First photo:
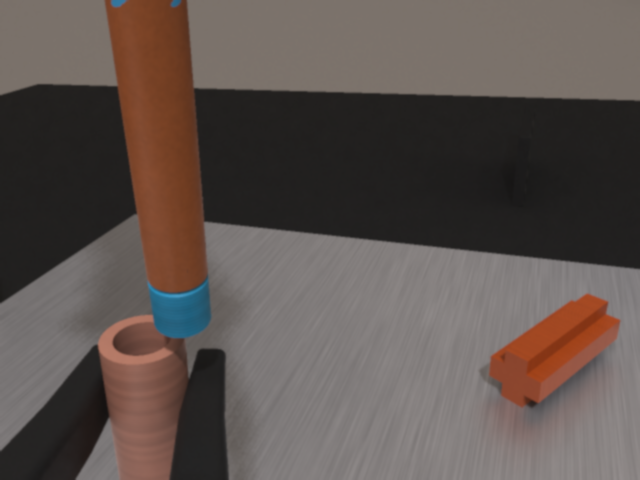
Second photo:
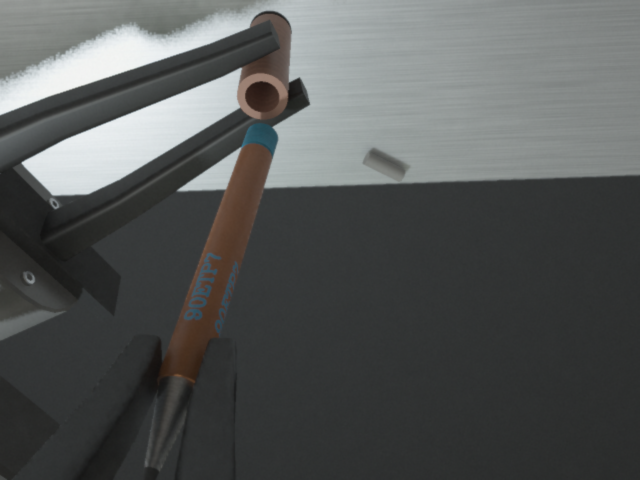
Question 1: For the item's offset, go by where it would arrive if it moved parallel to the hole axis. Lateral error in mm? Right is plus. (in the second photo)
1.6 mm

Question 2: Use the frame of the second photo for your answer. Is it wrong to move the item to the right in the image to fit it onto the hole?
Yes

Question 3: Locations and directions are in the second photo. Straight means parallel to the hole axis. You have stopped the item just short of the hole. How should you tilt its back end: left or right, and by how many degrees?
Right, 7°

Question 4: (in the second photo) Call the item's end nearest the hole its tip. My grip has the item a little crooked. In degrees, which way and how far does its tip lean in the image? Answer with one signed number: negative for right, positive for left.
-7°

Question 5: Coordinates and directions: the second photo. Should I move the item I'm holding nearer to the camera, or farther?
I should move it nearer.

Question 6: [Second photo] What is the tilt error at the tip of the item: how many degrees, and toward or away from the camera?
6° toward the camera

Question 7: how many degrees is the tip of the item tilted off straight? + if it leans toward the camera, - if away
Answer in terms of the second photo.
+6°
